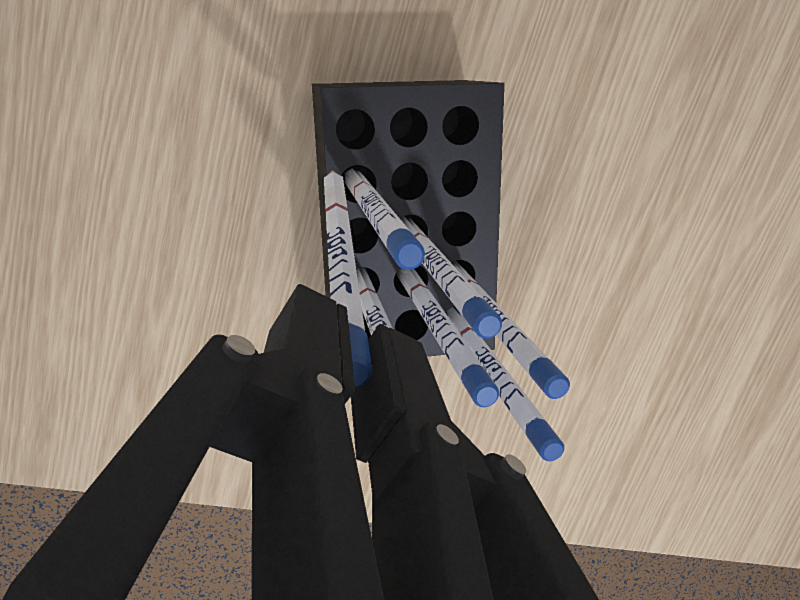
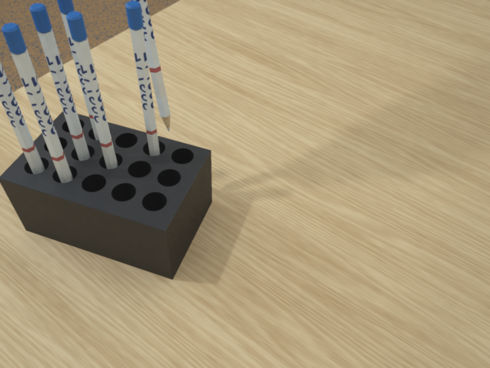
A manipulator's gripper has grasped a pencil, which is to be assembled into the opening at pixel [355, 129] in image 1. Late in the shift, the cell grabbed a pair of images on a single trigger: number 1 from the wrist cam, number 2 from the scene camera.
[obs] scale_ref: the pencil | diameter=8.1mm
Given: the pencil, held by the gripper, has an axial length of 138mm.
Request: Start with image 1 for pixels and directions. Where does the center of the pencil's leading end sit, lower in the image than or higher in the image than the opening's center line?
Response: lower
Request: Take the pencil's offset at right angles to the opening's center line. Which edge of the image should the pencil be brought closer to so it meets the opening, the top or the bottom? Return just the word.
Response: top
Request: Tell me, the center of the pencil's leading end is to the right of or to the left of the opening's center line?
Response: left
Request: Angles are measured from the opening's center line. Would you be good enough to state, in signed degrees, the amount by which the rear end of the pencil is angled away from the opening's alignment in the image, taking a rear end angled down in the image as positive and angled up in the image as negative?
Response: +8°
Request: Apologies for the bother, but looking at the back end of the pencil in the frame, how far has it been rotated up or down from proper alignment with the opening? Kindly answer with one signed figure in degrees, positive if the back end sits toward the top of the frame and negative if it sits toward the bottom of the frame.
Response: -8°
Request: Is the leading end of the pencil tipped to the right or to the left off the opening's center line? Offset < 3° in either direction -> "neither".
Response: right
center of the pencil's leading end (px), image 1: [332, 171]
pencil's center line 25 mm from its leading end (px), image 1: [334, 192]
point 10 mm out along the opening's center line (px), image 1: [358, 132]
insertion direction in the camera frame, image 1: [-0.19, -0.34, 0.92]
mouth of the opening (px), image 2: [182, 156]
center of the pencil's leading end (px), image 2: [168, 130]
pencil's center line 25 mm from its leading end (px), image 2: [162, 100]
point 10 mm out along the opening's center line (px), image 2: [181, 145]
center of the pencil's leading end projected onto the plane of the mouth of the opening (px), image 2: [169, 140]
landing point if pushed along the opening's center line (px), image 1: [330, 168]
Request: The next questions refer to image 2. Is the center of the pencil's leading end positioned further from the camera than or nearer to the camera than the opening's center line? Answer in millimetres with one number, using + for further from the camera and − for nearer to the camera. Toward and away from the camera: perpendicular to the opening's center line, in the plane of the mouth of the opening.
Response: 16.5
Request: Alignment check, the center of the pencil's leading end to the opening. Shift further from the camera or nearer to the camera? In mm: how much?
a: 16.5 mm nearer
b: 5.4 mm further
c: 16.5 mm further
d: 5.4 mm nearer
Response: a
